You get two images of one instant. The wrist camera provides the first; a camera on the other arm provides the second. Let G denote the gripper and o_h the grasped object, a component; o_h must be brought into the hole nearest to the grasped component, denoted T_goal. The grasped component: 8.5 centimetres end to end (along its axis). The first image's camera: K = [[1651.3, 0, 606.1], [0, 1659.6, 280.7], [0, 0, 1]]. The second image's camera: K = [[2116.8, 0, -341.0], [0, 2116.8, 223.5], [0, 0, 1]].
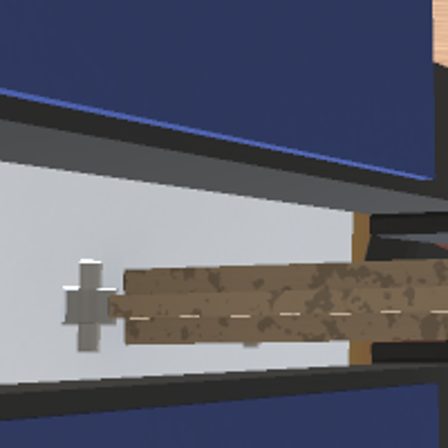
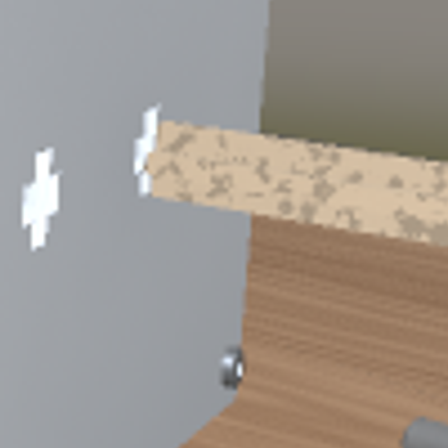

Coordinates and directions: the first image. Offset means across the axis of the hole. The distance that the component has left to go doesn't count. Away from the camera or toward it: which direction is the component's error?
Away from the camera.
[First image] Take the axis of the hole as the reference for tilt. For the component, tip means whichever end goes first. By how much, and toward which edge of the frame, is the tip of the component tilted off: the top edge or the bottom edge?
3° toward the bottom edge
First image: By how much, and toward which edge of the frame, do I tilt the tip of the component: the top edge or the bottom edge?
3° toward the top edge
